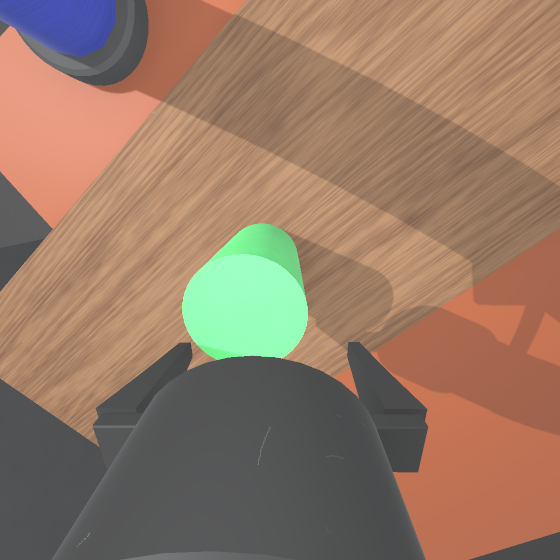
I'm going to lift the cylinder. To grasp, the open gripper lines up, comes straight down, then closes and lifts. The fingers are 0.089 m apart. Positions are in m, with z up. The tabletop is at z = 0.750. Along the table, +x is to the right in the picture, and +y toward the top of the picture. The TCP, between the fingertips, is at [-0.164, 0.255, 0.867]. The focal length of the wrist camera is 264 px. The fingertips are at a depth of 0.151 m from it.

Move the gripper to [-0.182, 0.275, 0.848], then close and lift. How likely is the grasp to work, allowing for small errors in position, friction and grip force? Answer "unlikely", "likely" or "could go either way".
likely
